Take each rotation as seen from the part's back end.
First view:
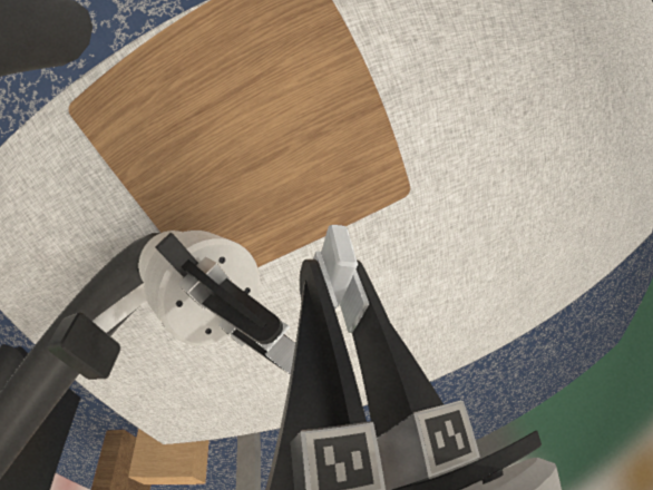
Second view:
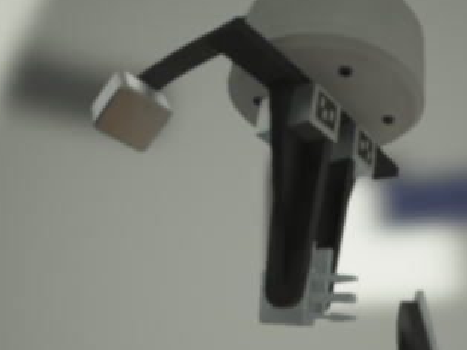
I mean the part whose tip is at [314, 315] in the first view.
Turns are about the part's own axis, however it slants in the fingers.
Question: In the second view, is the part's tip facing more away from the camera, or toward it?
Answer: Toward
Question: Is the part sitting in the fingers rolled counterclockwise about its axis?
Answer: No
